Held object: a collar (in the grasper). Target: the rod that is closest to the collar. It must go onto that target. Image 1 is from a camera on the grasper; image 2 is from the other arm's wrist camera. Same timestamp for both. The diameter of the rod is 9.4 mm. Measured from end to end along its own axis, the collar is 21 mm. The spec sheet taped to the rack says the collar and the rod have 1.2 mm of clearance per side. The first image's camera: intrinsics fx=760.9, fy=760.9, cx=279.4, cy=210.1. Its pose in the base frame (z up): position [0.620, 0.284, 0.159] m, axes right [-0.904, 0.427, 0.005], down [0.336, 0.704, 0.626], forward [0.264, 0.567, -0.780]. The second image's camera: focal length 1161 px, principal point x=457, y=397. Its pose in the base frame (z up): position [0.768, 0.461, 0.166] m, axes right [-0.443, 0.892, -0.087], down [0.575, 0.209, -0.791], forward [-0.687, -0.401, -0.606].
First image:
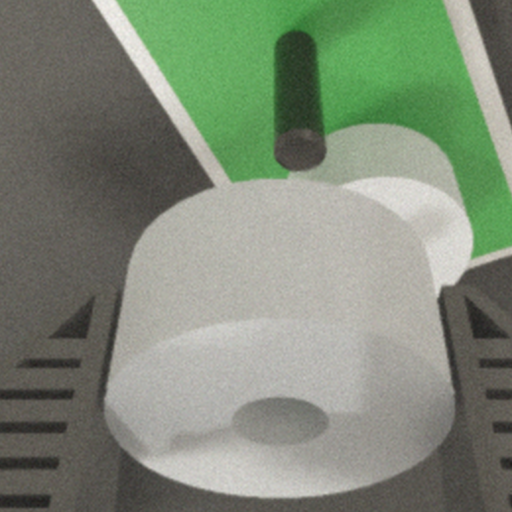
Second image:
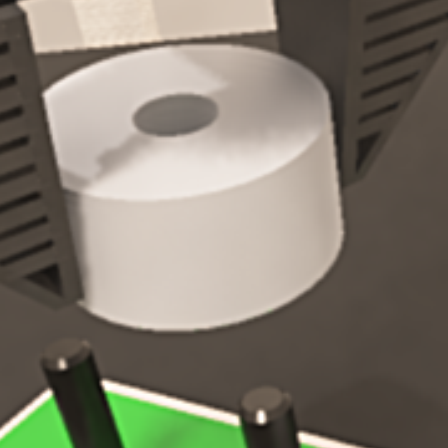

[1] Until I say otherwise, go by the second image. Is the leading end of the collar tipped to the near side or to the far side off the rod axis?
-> Far side
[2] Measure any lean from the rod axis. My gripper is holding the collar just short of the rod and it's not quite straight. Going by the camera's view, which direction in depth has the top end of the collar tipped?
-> Toward the camera
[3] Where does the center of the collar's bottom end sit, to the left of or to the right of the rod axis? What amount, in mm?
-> 3.3 mm left
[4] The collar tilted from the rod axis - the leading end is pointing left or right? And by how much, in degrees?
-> 2.3 degrees left
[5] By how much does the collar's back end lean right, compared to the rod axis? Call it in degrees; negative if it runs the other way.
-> 2.3
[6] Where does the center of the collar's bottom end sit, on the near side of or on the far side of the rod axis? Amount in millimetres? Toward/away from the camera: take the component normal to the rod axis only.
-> 1.7 mm to the near side
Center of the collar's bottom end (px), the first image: x=279, y=286
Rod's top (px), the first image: x=300, y=155
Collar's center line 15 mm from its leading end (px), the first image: x=279, y=378
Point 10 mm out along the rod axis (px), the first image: x=301, y=189
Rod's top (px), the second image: x=262, y=399
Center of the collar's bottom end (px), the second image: x=201, y=241
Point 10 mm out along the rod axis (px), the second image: x=250, y=351
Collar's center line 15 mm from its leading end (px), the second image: x=184, y=154
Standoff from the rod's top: 32.1 mm
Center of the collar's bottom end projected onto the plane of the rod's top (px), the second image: x=244, y=410
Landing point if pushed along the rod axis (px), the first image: x=279, y=156
